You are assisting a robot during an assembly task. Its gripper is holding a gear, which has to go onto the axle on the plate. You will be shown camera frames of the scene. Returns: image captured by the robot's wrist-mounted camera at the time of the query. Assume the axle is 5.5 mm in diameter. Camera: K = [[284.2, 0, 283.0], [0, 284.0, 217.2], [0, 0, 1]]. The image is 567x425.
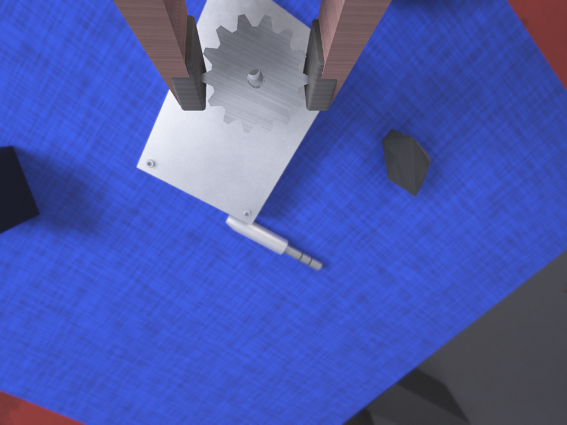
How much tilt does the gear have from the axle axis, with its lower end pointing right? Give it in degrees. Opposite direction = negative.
-2
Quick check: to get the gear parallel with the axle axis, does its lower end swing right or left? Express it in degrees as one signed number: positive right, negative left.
2
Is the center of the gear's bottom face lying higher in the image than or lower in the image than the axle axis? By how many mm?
lower, 4.5 mm
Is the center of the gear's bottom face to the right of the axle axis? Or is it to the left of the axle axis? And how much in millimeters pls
right, 1.4 mm
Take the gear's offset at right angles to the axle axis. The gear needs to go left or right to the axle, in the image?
Left
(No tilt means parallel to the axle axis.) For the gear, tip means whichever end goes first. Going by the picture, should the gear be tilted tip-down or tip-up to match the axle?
tip-down
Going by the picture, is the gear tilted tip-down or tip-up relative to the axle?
tip-up
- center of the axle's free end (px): (252, 67)
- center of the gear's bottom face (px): (255, 77)
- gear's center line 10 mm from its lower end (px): (256, 78)
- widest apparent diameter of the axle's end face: 15 px
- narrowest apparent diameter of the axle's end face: 14 px
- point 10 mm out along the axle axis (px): (251, 64)
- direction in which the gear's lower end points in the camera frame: [-0.10, -0.47, 0.88]
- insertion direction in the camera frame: [-0.06, -0.37, 0.93]
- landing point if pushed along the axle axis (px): (256, 79)
